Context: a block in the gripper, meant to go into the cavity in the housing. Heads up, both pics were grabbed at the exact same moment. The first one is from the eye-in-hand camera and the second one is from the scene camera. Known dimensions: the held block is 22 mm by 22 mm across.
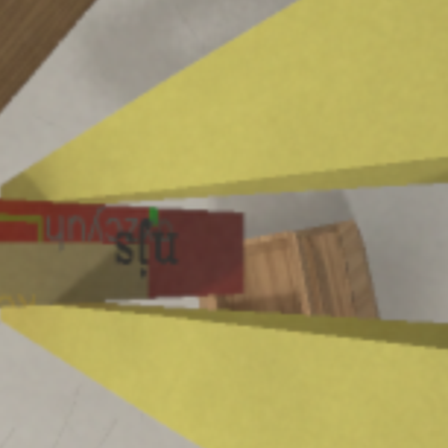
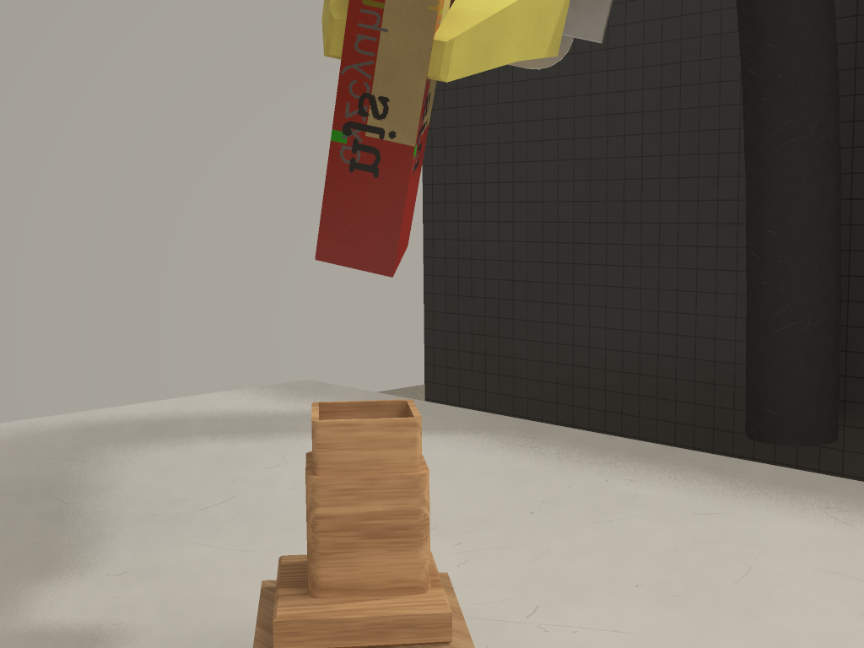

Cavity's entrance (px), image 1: [254, 282]
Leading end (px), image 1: [210, 253]
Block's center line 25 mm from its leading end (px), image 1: [149, 253]
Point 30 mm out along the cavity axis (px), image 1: [230, 263]
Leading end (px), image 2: [362, 253]
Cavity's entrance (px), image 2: [364, 409]
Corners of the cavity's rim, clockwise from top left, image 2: [318, 403], [406, 400], [414, 417], [319, 420]
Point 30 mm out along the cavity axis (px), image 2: [363, 305]
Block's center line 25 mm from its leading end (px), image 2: [375, 170]
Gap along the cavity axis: 44.9 mm
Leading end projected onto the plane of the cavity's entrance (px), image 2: [365, 411]
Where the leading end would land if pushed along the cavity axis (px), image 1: [248, 283]

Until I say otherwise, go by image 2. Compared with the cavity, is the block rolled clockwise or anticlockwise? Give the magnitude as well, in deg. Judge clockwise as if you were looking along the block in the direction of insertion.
14° clockwise

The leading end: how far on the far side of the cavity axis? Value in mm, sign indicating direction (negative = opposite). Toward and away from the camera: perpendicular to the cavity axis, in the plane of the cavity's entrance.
-1.8

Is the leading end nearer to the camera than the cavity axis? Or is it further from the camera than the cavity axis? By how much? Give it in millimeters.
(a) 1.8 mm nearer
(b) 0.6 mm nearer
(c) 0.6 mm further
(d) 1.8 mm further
a

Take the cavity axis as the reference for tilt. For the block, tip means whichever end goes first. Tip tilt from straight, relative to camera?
23° away from the camera.

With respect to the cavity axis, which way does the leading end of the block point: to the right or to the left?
Left

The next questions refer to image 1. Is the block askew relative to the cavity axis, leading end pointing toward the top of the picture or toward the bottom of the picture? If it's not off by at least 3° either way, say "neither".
Up
